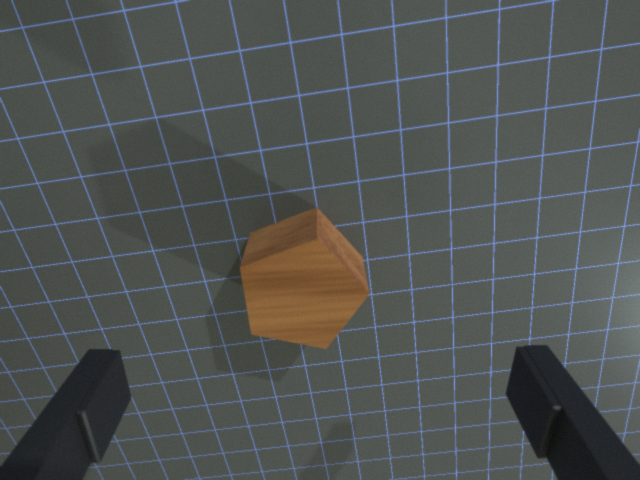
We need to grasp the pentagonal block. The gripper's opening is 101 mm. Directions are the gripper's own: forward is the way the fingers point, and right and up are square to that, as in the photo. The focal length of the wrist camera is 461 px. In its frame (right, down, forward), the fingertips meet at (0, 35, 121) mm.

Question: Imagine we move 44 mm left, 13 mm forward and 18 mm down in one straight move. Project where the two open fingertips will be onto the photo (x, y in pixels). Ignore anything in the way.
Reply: (10, 391) and (340, 388)

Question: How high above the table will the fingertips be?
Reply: 46 mm

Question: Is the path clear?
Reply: Yes.
